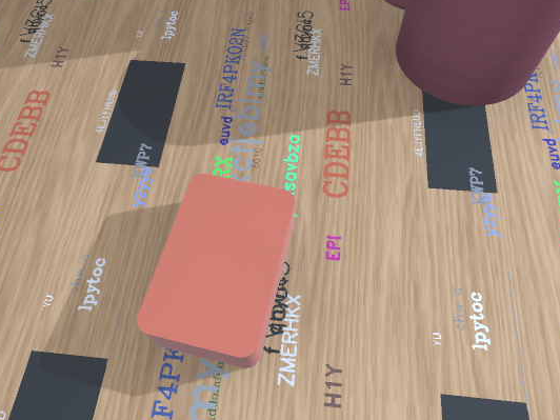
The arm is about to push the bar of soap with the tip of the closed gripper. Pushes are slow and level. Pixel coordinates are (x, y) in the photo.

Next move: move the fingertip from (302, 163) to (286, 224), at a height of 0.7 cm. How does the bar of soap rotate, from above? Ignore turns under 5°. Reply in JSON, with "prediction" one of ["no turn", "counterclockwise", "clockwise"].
{"prediction": "clockwise"}

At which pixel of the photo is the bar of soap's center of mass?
(223, 266)

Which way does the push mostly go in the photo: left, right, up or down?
down
